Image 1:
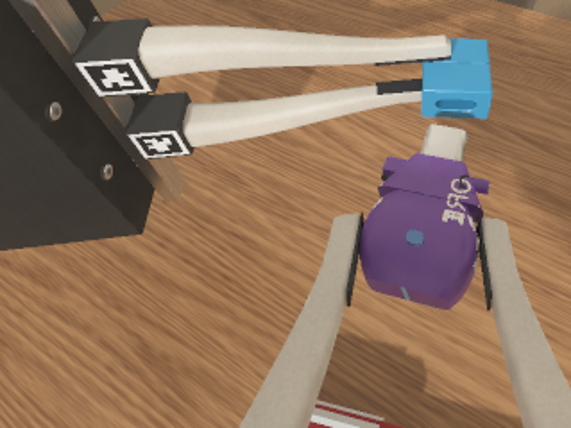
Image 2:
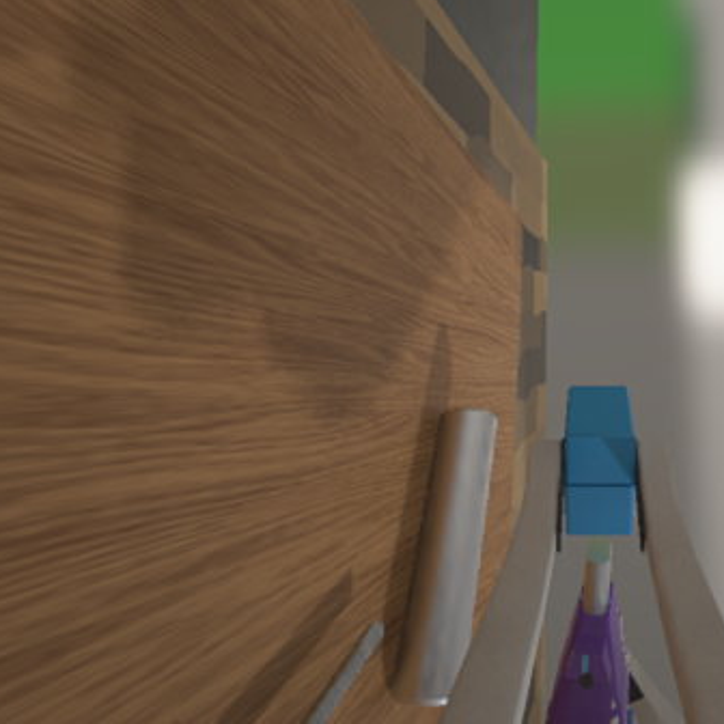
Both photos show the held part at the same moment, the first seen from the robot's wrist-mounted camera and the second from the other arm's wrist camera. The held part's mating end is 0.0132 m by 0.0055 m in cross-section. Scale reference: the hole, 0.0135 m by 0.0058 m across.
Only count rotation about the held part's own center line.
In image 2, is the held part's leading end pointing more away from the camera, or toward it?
Toward
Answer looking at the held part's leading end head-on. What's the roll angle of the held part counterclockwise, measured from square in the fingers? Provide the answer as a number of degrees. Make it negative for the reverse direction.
-7
